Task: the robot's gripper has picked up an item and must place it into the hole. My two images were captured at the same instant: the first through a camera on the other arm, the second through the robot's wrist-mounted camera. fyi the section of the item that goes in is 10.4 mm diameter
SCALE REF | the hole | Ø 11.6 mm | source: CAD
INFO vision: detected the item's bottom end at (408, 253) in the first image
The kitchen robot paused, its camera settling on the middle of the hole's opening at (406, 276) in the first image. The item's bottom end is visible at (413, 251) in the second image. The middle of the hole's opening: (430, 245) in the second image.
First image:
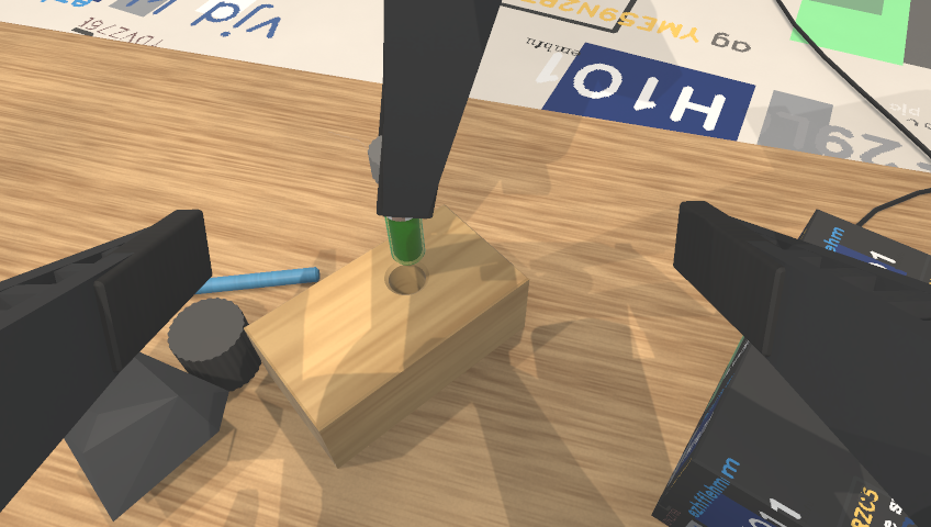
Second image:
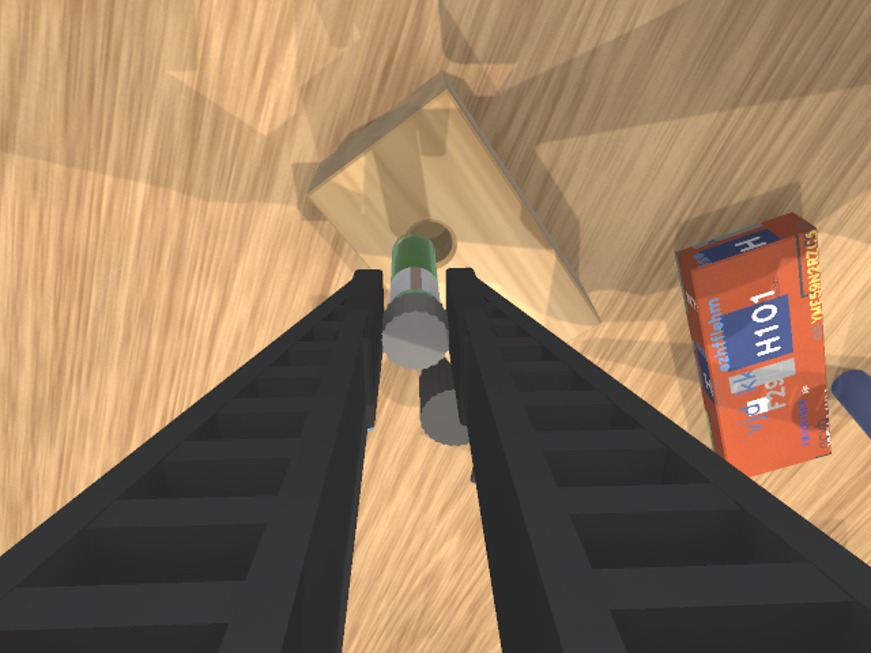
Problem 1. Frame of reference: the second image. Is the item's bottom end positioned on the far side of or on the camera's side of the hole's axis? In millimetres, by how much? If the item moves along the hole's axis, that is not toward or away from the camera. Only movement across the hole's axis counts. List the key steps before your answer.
The second image: tip at (413, 251), hole at (430, 245)
The first image: tip at (408, 253), hole at (406, 276)
Let g be the gap along the axis, d the offset away from the second image's camera, and s the offset to the right in the second image
s ≈ -4.2 mm
In the second image it looks 1.1 mm out along the axis: 0.39 g + 0.92 d + 0.03 s = 1.1
In the first image it looks 7.0 mm out along the axis: 0.6 g + 0.05 d - 0.8 s = 7.0
Solving: g = 6.2 mm, d = -1.3 mm
Final answer: 1.3 mm to the camera's side
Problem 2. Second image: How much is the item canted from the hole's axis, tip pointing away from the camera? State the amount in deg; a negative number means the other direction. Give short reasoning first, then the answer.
Tip at (413, 251)
30 mm back along its center line: (415, 310)
If it were straight, that would be at (414, 310)
The difference has a component of 0.1 px away from the camera
At about 4.31 px/mm, that's 0.1 / 4.31 = 0.0 mm
Its tail end leans asin(0.0 / 30) = 0° that way
Final answer: 0
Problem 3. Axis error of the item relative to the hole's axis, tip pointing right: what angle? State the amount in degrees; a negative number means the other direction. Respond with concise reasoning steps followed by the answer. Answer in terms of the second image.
Tip at (413, 251)
30 mm back along its center line: (415, 310)
If it were straight, that would be at (414, 310)
The difference has a component of 0.4 px right
At about 4.93 px/mm, that's 0.4 / 4.93 = 0.1 mm
Its tail end leans asin(0.1 / 30) = 0° that way
Final answer: 0
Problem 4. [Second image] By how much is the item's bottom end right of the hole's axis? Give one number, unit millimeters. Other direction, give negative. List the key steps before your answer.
Tip at (413, 251), hole at (430, 245)
Gap along the axis ≈ 6.3 mm
Pushed straight in, it lands at (413, 241)
Its miss has a component of 16.5 px left
Scale that way ≈ 3.94 px/mm
Offset = 16.5 / 3.94 = 4.2 mm
Final answer: -4.2
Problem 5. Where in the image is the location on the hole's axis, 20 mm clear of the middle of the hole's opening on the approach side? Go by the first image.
(400, 234)
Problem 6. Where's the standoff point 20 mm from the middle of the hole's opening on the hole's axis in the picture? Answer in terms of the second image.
(432, 279)
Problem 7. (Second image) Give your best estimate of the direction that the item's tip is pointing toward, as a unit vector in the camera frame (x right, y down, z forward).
[-0.04, -0.51, 0.86]
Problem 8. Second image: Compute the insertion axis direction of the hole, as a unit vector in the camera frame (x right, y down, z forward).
[-0.04, -0.51, 0.86]
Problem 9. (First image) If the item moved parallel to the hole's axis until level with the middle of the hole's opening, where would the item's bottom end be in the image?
(410, 265)
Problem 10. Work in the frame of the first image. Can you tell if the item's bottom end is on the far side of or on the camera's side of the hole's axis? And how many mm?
4.1 mm to the far side
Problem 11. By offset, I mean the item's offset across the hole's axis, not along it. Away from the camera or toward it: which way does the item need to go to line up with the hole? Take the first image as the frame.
toward
